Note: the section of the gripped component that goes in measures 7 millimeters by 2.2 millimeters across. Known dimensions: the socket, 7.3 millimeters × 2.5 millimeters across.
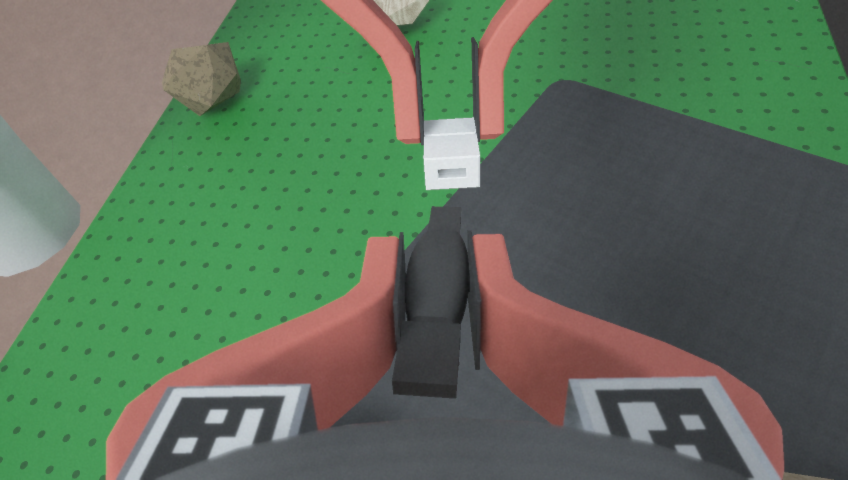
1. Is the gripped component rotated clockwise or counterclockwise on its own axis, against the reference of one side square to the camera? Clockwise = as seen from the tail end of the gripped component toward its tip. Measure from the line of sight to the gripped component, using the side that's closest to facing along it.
counterclockwise
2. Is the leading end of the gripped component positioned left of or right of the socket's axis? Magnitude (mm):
left, 2.0 mm
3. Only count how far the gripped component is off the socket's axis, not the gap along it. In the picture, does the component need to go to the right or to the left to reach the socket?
It needs to go to the right.
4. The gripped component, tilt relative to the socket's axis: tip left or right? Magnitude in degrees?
right, 6°
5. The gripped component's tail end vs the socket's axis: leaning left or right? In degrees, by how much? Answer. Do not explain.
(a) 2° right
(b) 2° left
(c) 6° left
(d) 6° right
c
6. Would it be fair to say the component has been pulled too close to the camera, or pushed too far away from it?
pulled
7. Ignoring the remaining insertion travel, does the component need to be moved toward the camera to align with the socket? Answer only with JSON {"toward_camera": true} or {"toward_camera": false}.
{"toward_camera": false}
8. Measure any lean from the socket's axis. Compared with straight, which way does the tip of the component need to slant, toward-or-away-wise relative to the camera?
Away from the camera
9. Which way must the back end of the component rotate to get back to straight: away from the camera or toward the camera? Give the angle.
Toward the camera, 3°
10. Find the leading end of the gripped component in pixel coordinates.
(446, 210)
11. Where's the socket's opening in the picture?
(452, 173)
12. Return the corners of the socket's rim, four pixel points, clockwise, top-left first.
(438, 170), (466, 168), (466, 177), (438, 178)
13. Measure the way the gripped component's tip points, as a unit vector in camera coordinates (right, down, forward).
[0.10, -0.64, 0.76]
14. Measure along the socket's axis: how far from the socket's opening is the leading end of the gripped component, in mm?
17.9 mm
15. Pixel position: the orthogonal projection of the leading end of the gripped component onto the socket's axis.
(455, 212)
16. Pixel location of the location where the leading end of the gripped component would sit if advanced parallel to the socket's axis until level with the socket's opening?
(444, 171)
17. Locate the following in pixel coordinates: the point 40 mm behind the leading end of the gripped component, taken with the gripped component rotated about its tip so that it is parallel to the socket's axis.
(453, 335)
